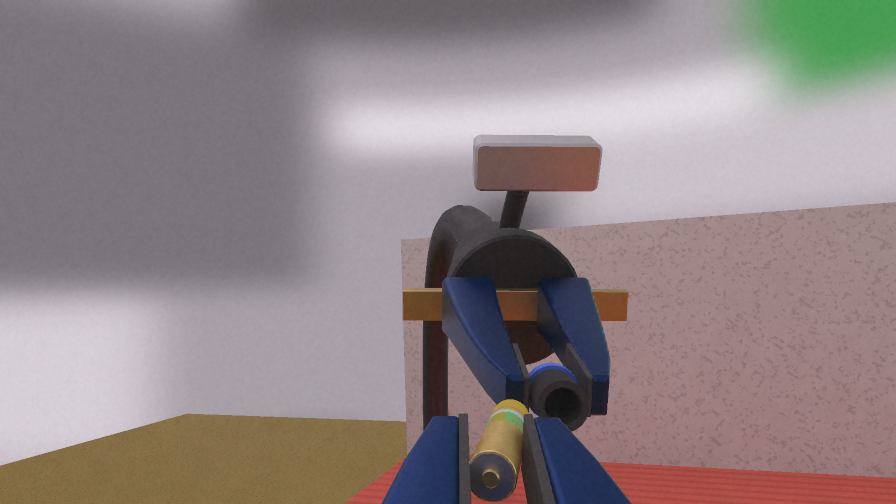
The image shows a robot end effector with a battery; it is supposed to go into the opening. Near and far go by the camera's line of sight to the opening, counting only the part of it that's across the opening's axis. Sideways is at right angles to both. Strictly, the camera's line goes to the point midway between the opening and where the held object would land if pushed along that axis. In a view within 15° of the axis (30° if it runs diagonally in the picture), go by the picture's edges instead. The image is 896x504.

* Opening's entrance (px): x=563, y=406
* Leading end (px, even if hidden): x=511, y=417
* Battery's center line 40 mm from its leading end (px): x=493, y=469
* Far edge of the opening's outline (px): x=572, y=422
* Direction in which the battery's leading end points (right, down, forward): [0.21, 0.03, 0.98]
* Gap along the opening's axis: 29.7 mm
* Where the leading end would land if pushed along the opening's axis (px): x=501, y=392
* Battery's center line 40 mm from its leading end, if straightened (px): x=531, y=473
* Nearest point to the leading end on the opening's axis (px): x=584, y=435
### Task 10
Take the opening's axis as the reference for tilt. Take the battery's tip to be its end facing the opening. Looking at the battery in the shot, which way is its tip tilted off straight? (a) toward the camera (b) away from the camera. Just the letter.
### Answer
b
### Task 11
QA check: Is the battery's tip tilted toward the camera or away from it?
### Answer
The tip is tilted 6° away from the camera.
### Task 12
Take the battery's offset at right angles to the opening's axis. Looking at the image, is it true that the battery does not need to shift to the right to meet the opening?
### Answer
No
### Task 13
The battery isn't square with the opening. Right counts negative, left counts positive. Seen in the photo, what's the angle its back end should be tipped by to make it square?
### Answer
-9°
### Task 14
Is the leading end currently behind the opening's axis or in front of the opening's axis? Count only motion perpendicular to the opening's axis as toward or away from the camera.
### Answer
In front
